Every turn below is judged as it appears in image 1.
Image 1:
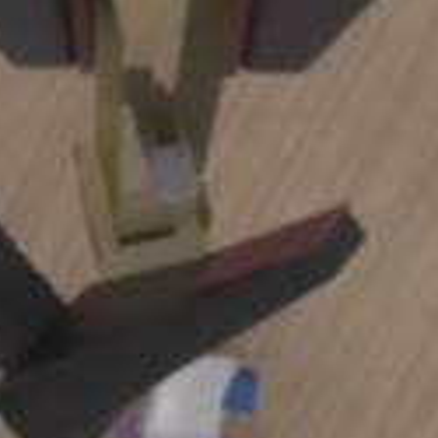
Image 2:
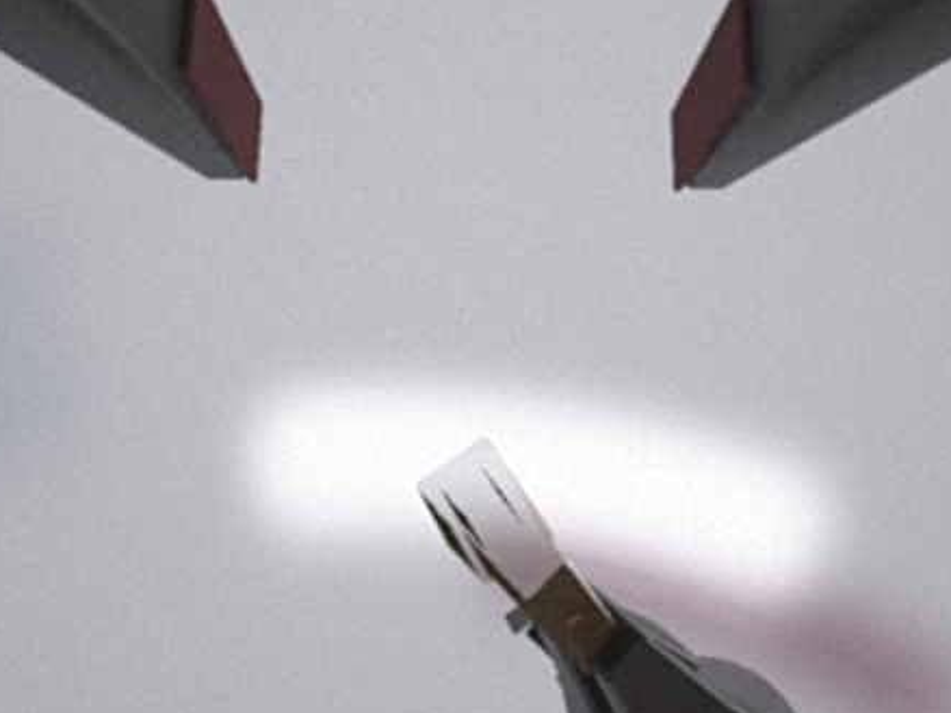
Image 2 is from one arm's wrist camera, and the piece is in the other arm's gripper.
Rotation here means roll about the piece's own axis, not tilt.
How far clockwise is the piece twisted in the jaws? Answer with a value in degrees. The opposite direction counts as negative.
-14
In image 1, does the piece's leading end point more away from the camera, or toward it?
Away
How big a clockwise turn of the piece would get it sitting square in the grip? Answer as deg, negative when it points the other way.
14
